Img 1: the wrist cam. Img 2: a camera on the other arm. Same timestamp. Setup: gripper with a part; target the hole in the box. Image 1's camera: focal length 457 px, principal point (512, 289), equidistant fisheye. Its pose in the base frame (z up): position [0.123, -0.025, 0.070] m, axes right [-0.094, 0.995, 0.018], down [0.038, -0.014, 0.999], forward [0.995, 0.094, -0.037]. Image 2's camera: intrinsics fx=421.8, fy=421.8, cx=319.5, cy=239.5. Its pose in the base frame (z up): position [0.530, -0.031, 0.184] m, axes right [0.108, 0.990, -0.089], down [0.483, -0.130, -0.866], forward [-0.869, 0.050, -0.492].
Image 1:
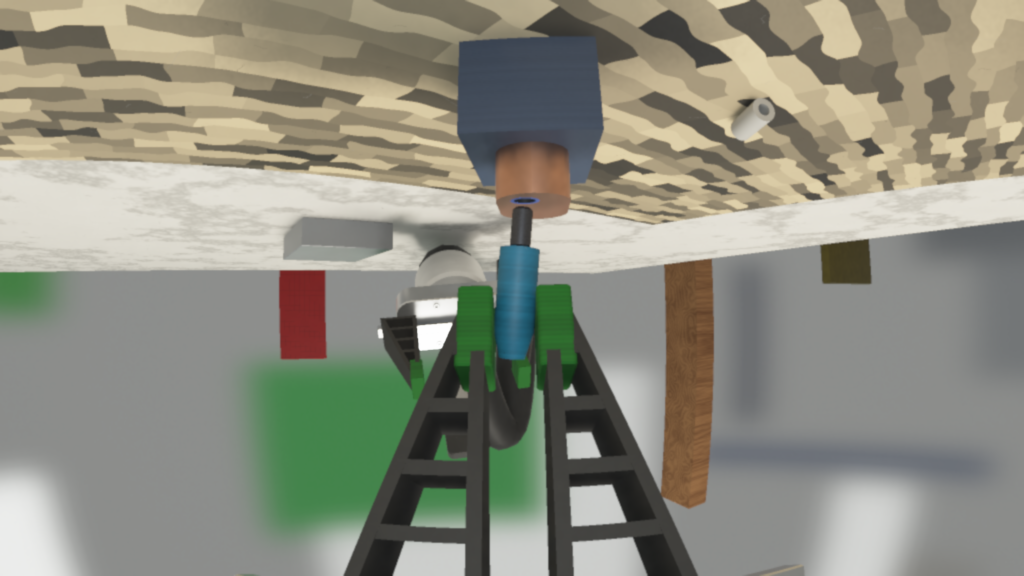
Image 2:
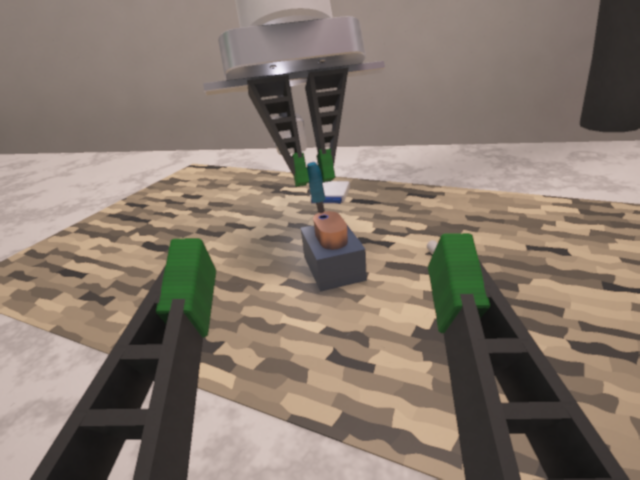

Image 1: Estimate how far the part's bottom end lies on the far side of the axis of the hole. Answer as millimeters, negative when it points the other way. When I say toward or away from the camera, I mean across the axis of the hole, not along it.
-3.1
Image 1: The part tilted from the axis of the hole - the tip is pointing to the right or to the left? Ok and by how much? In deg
Right, 5 deg
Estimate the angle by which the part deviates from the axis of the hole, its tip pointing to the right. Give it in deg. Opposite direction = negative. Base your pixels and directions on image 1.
5
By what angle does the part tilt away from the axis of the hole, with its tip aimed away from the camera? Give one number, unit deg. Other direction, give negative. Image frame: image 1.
0
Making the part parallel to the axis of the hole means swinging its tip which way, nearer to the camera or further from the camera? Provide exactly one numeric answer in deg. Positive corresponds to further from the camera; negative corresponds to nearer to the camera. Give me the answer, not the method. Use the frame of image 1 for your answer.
0
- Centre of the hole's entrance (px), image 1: (524, 200)
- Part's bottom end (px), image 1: (523, 207)
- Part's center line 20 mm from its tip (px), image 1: (517, 282)
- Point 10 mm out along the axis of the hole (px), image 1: (525, 236)
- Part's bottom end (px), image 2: (321, 212)
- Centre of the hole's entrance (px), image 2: (323, 216)
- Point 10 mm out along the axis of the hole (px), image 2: (322, 205)
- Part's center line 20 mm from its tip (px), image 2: (316, 188)
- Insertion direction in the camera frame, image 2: [0.09, 0.87, 0.49]
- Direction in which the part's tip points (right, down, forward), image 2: [0.18, 0.84, 0.50]
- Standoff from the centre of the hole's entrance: 2.6 mm
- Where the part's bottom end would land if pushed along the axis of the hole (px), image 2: (321, 215)
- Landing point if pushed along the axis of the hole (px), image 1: (522, 198)
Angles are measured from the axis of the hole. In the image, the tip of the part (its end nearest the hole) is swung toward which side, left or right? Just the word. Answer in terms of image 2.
right
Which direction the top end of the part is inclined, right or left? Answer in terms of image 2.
It is inclined to the left.
